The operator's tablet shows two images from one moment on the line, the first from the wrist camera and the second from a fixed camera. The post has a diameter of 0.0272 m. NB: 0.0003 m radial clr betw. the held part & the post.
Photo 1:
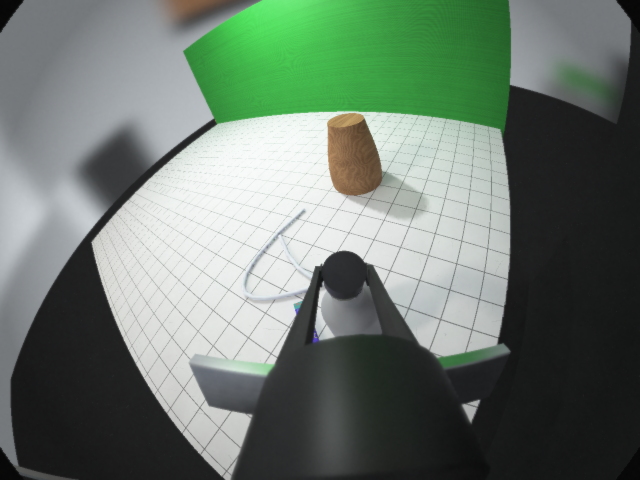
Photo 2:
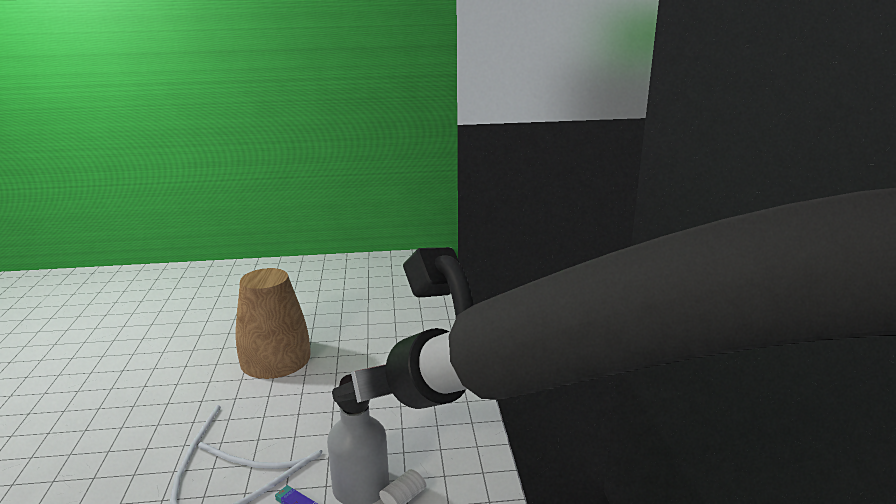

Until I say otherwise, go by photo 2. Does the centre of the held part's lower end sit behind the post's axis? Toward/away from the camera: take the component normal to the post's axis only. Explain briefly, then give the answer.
Photo 2: leading end at (352, 400), post at (354, 407)
Photo 1: leading end at (343, 279), post at (345, 286)
Let g be the gap along the axis, d the offset away from photo 2's camera, and s the offset to the right in photo 2
s ≈ -1.3 mm
In photo 2 it looks 5.7 mm out along the axis: 0.8 g + 0.6 d = 5.7
In photo 1 it looks 0.6 mm across the axis (right is positive): 0.63 d + 0.77 s = 0.6
Solving: g = 5.2 mm, d = 2.5 mm
Answer: Yes
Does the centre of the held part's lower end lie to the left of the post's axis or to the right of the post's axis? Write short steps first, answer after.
Leading end at (352, 400), post at (354, 407)
Gap along the axis ≈ 5.3 mm
Pushed straight on, it lands at (352, 405)
Its miss has a component of 1.4 px to the left
Scale that way ≈ 1.08 px/mm
Offset = 1.4 / 1.08 = 1.3 mm
Answer: Left
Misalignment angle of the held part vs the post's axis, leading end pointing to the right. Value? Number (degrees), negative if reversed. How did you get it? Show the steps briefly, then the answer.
Leading end at (352, 400)
10 mm back along its center line: (354, 393)
If it were straight, that would be at (351, 392)
The difference has a component of 2.9 px to the right
At about 1.09 px/mm, that's 2.9 / 1.09 = 2.7 mm
Its tail end leans asin(2.7 / 10) = 16° that way, so its leading end points to the left
Answer: -16
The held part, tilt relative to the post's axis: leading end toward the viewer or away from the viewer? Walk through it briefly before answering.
Leading end at (352, 400)
10 mm back along its center line: (354, 393)
If it were straight, that would be at (351, 392)
The difference has a component of 1.0 px toward the viewer
At about 0.64 px/mm, that's 1.0 / 0.64 = 1.6 mm
Its tail end leans asin(1.6 / 10) = 9° that way, so its leading end points away from the viewer
Answer: Away
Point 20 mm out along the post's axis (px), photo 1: (340, 272)
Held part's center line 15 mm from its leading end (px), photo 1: (344, 273)
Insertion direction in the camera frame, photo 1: [0.24, 0.63, 0.73]
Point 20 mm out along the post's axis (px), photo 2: (352, 389)
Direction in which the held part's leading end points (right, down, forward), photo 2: [-0.27, 0.84, 0.47]
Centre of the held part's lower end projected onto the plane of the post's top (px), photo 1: (344, 282)
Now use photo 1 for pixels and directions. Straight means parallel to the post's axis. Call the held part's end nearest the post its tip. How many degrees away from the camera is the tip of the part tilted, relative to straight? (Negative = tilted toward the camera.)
16°
